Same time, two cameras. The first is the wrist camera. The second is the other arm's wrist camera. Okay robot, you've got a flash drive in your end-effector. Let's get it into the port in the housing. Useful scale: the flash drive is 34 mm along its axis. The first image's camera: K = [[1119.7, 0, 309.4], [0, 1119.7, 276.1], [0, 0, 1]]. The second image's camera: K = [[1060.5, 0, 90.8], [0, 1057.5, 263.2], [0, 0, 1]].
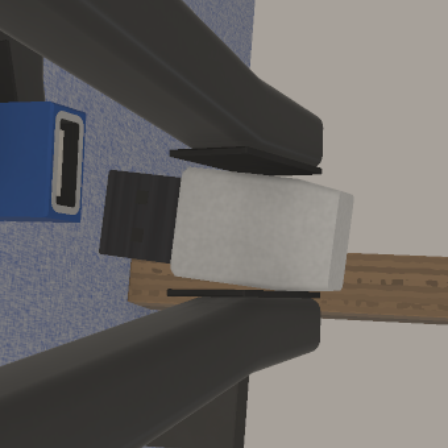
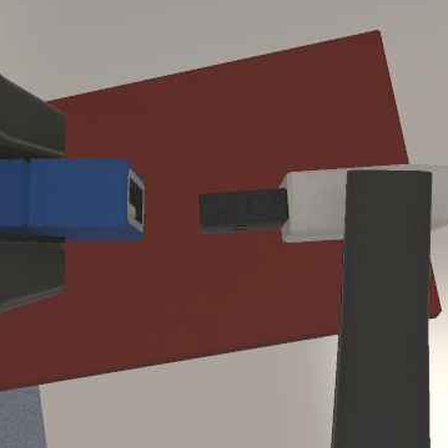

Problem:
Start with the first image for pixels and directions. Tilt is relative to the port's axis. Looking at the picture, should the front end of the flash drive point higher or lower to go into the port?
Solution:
lower

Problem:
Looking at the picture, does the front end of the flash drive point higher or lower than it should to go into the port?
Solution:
higher

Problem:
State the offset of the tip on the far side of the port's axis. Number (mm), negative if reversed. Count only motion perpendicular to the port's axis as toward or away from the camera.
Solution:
-1.6

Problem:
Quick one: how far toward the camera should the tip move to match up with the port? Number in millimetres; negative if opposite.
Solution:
-1.6

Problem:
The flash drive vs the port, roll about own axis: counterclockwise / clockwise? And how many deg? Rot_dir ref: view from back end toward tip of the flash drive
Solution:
counterclockwise, 1 degree

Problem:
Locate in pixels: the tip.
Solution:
(110, 212)

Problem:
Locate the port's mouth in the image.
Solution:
(67, 163)

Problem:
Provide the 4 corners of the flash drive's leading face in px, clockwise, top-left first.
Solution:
(108, 169), (122, 172), (112, 255), (97, 253)

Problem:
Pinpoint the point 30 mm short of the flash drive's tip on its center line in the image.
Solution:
(309, 237)

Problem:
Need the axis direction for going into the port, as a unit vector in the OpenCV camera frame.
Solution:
[-0.93, -0.03, 0.37]

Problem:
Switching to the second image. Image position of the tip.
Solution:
(199, 214)

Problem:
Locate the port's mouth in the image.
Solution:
(135, 201)

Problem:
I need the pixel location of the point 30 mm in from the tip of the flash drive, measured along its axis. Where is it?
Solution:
(414, 200)

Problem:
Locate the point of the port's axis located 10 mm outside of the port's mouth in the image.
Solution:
(208, 202)

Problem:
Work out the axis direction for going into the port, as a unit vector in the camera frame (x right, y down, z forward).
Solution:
[-0.98, -0.02, 0.19]

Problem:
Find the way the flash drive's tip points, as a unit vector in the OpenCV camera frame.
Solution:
[-0.99, 0.06, 0.09]

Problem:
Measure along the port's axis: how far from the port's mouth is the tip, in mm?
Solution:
8.1 mm

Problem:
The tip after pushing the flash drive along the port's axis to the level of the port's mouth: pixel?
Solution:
(143, 214)

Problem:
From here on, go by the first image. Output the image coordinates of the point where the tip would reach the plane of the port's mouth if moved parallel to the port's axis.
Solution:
(62, 212)

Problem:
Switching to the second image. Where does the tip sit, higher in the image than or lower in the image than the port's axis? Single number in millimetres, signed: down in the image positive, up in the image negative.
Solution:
+1.8

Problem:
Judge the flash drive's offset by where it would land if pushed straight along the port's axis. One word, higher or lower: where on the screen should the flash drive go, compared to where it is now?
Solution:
higher
